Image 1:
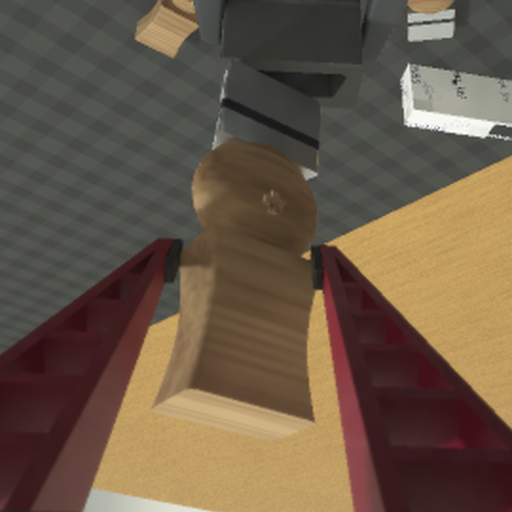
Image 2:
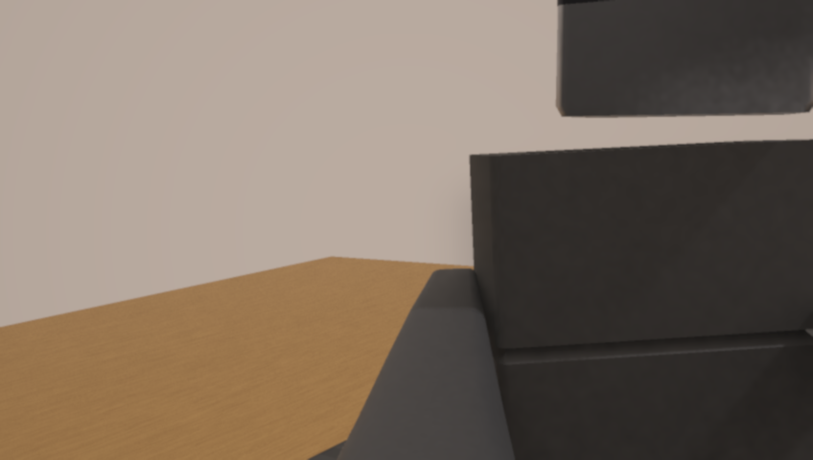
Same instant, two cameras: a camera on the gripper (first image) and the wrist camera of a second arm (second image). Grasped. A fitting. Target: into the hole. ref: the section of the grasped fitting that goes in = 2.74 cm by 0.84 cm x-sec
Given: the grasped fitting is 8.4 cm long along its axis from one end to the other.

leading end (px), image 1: (269, 89)
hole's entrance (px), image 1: (290, 84)
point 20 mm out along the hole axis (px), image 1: (288, 145)
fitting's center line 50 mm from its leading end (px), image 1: (250, 261)
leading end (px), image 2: (680, 115)
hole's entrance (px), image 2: (631, 147)
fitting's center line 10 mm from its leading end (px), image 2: (684, 26)
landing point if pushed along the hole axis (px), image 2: (680, 145)
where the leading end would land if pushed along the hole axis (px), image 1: (269, 79)
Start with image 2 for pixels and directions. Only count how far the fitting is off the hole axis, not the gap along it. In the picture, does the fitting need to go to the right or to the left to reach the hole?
It needs to go to the left.
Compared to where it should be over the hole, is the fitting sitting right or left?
right
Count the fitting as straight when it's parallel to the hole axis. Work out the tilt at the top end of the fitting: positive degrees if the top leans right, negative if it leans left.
+3°
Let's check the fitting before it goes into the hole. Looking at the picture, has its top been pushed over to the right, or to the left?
Right
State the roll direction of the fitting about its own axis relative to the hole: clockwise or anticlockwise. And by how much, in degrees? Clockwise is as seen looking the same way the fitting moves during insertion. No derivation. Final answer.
clockwise, 30°
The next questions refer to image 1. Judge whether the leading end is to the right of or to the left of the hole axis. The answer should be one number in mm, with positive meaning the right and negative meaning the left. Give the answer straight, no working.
-5
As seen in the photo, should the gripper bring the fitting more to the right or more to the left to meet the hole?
It should bring it more to the right.
